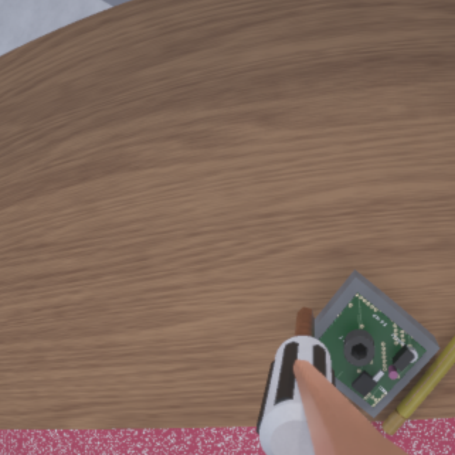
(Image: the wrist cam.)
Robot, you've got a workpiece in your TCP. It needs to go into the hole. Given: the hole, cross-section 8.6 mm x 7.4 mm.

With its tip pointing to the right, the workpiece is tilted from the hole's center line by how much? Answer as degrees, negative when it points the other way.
-4
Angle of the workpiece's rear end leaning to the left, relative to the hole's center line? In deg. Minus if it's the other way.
-4
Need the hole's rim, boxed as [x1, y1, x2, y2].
[350, 343, 367, 360]
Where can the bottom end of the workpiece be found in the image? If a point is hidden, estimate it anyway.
[305, 314]
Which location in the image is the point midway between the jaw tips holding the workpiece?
[289, 400]
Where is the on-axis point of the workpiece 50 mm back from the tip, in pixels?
[303, 357]
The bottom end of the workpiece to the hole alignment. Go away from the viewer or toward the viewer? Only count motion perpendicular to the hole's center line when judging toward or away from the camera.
Away
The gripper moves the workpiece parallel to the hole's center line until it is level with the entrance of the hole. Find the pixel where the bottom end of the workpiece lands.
[306, 312]
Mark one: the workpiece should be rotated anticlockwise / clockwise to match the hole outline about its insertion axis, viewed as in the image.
clockwise
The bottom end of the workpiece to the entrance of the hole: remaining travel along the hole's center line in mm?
3.2 mm
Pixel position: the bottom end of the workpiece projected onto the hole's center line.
[359, 354]
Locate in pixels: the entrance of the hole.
[359, 351]
